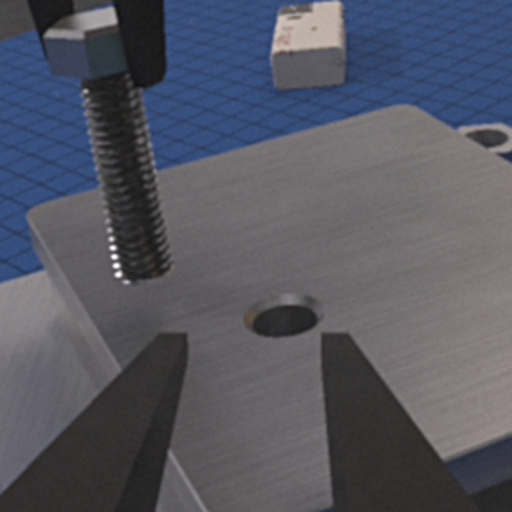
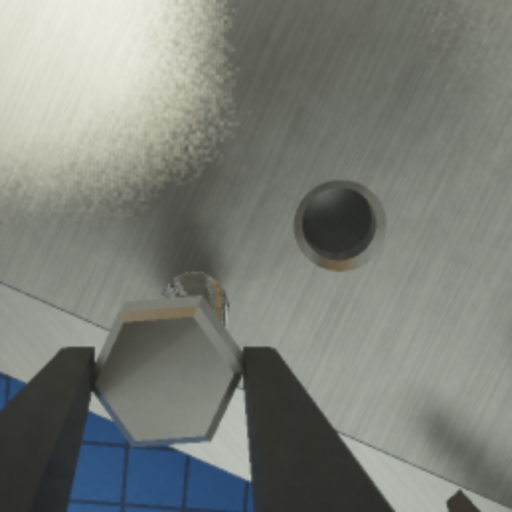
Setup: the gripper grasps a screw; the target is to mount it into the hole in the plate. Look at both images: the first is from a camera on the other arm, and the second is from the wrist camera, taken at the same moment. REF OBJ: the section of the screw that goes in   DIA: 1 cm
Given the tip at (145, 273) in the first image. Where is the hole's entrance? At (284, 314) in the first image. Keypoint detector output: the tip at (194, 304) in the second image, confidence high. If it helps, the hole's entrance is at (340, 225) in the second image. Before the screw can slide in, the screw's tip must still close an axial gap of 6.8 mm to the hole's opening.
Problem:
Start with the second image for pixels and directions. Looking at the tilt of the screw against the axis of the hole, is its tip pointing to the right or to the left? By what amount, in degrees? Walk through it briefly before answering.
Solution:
Tip at (194, 304)
30 mm back along its center line: (175, 350)
If it were straight, that would be at (193, 361)
The difference has a component of 17.8 px to the left
At about 8.2 px/mm, that's 17.8 / 8.2 = 2.2 mm
Its tail end leans asin(2.2 / 30) = 4° that way, so its tip points to the right
So: 4° right
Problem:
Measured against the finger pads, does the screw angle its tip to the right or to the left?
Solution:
Right
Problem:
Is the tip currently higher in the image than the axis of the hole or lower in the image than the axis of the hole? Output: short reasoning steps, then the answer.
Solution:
Tip at (194, 304), hole at (340, 225)
Gap along the axis ≈ 6.8 mm
Pushed straight in, it lands at (195, 294)
Its miss has a component of 68.3 px toward the bottom of the picture
Scale that way ≈ 6.63 px/mm
Offset = 68.3 / 6.63 = 10.3 mm
So: Lower
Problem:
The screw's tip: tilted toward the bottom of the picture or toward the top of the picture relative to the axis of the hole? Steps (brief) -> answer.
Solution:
Tip at (194, 304)
30 mm back along its center line: (175, 350)
If it were straight, that would be at (193, 361)
The difference has a component of 10.7 px toward the top of the picture
At about 7.97 px/mm, that's 10.7 / 7.97 = 1.3 mm
Its tail end leans asin(1.3 / 30) = 2° that way, so its tip points toward the bottom of the picture
So: Down
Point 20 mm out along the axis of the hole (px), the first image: (270, 207)
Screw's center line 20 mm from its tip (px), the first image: (124, 163)
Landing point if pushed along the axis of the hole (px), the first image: (151, 307)
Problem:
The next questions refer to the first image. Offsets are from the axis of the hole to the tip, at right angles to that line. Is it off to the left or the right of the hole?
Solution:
left
